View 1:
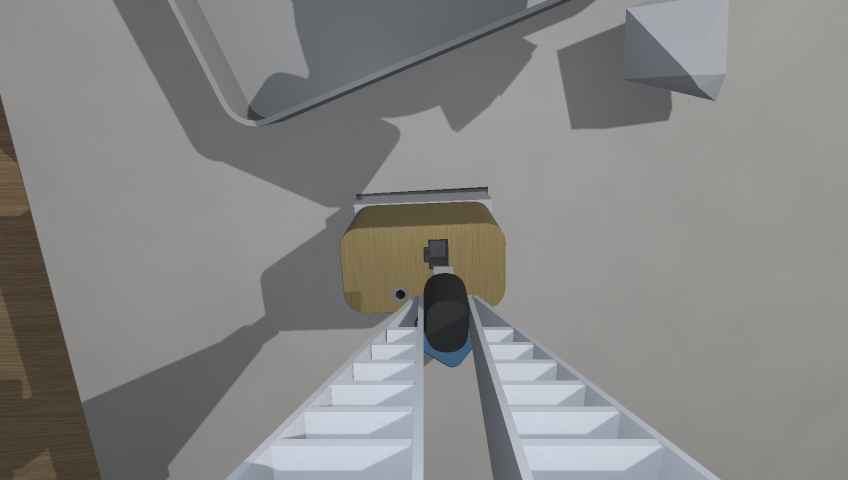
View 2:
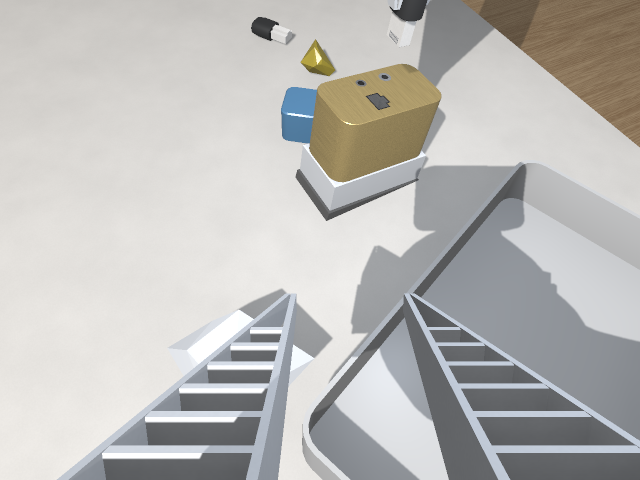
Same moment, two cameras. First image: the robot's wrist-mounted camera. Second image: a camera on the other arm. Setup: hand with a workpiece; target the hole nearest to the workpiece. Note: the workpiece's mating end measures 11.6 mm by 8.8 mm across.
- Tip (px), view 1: (442, 281)
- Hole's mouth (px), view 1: (438, 254)
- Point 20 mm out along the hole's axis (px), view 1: (440, 270)
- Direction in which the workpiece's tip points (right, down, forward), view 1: [0.00, -0.28, 0.96]
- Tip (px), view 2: (397, 40)
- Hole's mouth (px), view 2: (377, 101)
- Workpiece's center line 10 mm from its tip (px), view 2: (402, 21)
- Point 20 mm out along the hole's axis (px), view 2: (385, 71)
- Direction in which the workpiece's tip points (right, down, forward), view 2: [-0.13, 0.60, 0.79]
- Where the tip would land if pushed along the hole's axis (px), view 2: (380, 104)
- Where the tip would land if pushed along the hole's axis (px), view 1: (439, 247)

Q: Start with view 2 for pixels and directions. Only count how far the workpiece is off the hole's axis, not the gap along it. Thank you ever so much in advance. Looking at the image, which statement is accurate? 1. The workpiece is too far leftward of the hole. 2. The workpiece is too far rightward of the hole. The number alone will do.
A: 2

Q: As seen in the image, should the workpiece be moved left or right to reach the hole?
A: Left

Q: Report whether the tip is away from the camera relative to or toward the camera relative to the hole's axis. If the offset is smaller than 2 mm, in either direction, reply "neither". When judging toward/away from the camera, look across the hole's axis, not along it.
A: Toward
